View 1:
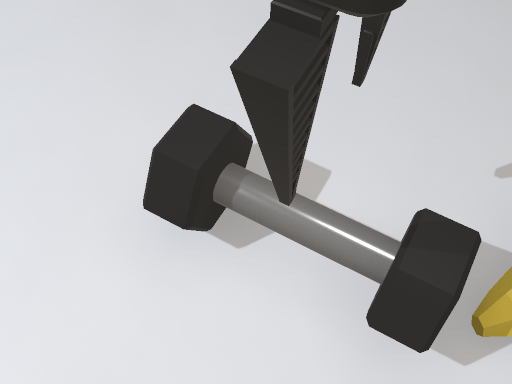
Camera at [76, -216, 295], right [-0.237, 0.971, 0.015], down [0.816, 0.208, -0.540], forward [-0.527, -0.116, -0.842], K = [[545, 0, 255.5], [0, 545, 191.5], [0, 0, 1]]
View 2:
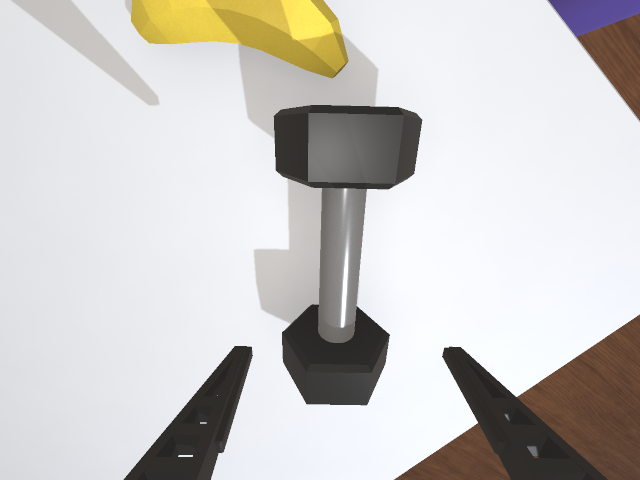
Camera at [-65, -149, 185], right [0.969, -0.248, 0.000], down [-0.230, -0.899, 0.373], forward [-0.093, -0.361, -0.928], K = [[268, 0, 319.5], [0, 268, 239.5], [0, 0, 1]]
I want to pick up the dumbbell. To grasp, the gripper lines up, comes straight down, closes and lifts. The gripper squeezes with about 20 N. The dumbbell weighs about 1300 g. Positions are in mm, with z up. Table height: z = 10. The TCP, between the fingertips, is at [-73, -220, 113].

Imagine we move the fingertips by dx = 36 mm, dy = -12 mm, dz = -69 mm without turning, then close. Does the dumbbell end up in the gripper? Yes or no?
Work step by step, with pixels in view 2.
Open fingertips: [344, 264] and [456, 265]
Their height above the table: 34 mm
Way in: a finger hits the dumbbell at [341, 275].
Answer: No
